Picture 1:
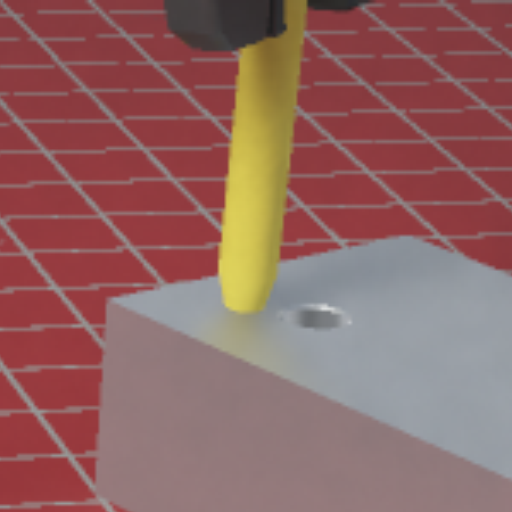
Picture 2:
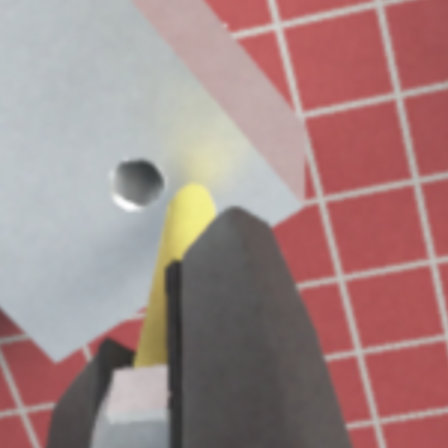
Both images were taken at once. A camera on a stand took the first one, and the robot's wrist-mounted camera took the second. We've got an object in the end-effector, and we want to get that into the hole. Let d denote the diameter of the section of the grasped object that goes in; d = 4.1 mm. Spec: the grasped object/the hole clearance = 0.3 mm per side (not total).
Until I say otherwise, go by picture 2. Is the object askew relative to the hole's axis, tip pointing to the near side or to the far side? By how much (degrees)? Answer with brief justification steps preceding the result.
Tip at (193, 198)
30 mm back along its center line: (156, 396)
If it were straight, that would be at (164, 408)
The difference has a component of 10.7 px to the near side
At about 10.96 px/mm, that's 10.7 / 10.96 = 1.0 mm
Its tail end leans asin(1.0 / 30) = 2° that way, so its tip points to the far side
So: Far side, 2°
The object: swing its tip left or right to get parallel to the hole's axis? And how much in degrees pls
Left, 1°
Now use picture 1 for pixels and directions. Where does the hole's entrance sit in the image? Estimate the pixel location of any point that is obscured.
(315, 316)
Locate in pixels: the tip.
(244, 305)
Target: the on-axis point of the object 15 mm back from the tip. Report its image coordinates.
(266, 93)
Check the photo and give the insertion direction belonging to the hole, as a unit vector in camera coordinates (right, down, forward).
[-0.04, 0.87, 0.48]
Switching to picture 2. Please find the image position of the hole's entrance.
(137, 184)
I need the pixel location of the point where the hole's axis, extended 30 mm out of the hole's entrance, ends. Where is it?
(98, 392)
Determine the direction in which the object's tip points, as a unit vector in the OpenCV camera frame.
[0.11, -0.59, 0.80]
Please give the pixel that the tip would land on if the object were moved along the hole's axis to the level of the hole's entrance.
(193, 197)
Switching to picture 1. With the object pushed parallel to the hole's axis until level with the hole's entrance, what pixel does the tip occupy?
(244, 308)
